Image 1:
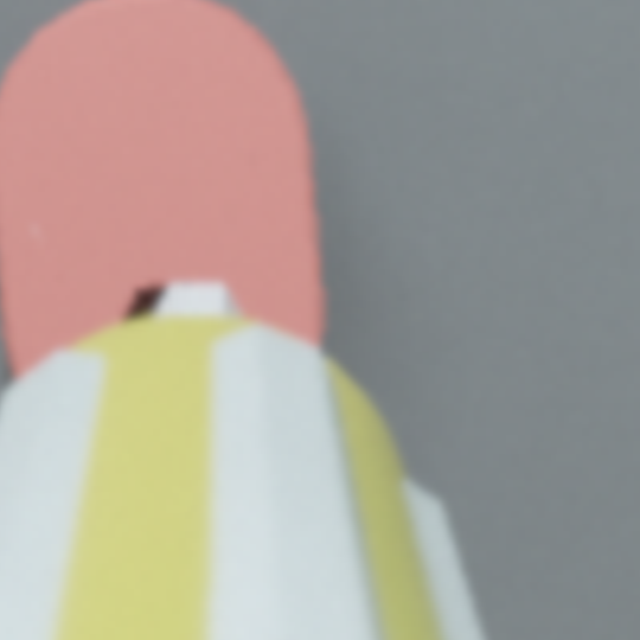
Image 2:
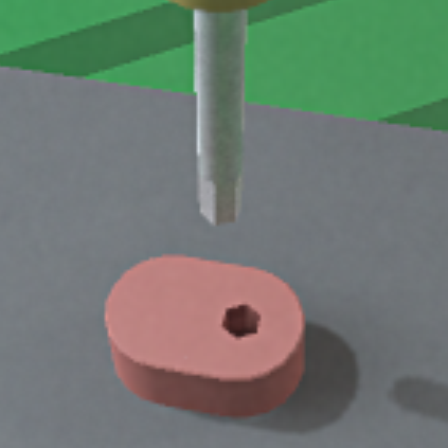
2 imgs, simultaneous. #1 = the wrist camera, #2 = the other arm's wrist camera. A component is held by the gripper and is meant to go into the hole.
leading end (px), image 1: (198,331)
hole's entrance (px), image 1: (166,328)
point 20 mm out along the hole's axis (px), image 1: (162,371)
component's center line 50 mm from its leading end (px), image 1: (191,529)
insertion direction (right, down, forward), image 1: [0.02, -0.12, 0.99]
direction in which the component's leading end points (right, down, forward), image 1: [0.03, -0.16, 0.99]
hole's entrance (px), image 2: (241,321)
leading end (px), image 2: (220,209)
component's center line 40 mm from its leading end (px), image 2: (220,11)
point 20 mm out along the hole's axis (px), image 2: (237,246)
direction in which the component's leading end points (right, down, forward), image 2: [0.02, 0.41, 0.91]
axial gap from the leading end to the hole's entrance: 25 mm
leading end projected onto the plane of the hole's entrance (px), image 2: (227,305)
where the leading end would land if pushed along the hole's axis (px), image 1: (198,282)
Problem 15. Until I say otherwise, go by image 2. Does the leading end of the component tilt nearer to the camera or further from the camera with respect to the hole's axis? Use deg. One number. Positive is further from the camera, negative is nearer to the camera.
1
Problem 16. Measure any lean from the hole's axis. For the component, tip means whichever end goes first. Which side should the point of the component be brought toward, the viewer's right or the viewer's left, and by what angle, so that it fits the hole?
The viewer's right, 2°
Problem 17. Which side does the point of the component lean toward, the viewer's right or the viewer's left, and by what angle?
The viewer's left, 2°
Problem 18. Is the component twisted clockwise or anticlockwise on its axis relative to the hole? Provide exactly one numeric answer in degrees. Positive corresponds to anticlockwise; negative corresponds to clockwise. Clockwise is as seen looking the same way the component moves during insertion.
-5
